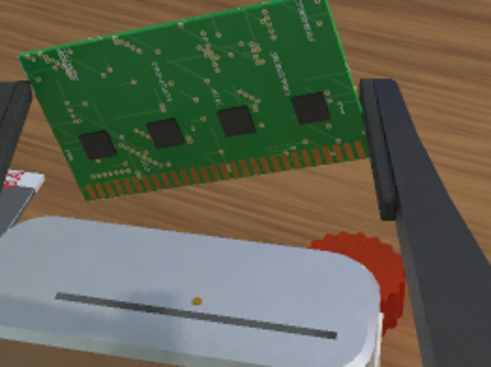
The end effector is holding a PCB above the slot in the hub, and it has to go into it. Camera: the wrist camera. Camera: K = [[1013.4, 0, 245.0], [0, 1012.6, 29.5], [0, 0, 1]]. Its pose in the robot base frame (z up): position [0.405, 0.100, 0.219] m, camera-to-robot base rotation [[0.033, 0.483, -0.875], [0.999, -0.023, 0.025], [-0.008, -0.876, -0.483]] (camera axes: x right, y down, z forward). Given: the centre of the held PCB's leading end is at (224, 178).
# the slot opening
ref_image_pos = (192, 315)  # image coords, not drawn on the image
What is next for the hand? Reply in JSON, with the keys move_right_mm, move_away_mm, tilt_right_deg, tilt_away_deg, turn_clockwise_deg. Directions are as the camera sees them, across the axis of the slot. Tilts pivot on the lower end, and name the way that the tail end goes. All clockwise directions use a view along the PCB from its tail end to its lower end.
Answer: {"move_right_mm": -7.1, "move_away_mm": -1.1, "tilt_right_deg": 17, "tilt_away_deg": -4, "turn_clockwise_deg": 1}
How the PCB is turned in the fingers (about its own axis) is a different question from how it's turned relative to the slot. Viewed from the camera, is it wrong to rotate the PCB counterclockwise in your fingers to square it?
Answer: No
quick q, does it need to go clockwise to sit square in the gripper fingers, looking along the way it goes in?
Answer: no
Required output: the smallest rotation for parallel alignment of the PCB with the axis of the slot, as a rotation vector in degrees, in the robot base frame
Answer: [-17, 3, 0]
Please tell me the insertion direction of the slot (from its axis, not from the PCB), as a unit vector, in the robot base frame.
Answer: [0.00, 0.00, -1.00]
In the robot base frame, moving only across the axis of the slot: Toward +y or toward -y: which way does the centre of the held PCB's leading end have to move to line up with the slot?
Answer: -y
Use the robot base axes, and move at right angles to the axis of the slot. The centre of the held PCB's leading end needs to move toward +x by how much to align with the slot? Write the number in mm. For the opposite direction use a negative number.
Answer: 1.2
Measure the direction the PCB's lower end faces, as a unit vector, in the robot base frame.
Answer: [0.06, 0.30, -0.95]
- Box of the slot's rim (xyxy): [56, 292, 334, 339]
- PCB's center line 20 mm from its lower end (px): (189, 90)
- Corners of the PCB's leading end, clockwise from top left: (92, 196), (370, 153), (370, 158), (90, 201)
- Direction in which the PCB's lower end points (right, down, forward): [0.31, 0.85, 0.42]
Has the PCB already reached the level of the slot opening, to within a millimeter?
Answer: No
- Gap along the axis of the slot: 33.3 mm
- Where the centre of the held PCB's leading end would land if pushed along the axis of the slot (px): (227, 309)
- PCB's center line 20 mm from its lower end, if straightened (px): (222, 88)
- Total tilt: 17.8 degrees
